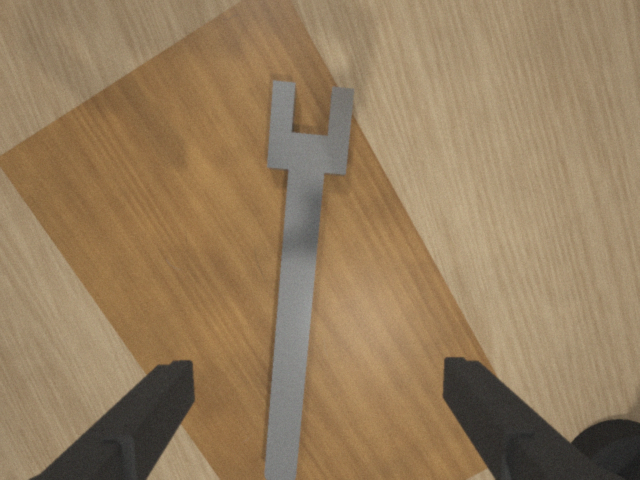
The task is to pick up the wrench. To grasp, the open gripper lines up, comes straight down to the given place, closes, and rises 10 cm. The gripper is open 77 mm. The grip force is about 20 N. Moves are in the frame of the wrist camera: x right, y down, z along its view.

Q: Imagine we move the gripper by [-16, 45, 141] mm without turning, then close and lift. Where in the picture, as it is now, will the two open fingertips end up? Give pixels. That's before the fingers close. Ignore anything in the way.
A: [248, 354] and [348, 353]

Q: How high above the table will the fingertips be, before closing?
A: 8 mm

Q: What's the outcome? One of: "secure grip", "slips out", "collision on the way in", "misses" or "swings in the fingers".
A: swings in the fingers
